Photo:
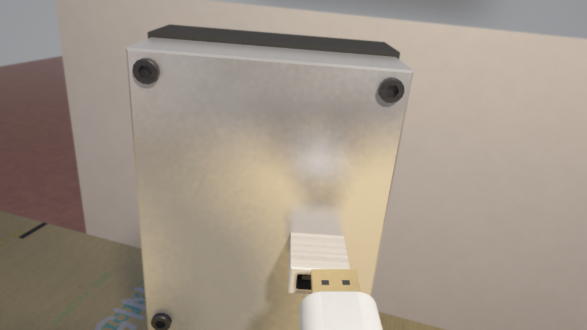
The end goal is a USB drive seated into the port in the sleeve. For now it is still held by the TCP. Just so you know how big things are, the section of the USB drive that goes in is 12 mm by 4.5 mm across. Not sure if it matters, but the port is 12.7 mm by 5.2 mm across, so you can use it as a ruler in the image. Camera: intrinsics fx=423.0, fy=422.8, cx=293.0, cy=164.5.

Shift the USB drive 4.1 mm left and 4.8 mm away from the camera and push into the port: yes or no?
No. Turn the USB drive 4 degrees clockwise, as seen from its back end. Then make that move, and push it straight in.

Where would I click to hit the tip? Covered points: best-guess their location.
(333, 275)

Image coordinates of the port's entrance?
(318, 282)

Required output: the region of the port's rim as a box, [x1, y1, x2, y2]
[295, 273, 342, 291]

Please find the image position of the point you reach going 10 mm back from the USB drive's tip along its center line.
(336, 301)

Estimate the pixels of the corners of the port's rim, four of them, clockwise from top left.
(297, 273), (342, 276), (340, 291), (295, 288)

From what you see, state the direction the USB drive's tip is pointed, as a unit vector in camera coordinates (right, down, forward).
[0.00, -0.40, 0.92]

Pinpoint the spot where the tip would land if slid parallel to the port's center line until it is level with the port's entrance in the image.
(332, 267)

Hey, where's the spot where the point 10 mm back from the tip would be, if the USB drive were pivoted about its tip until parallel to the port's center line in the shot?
(336, 301)
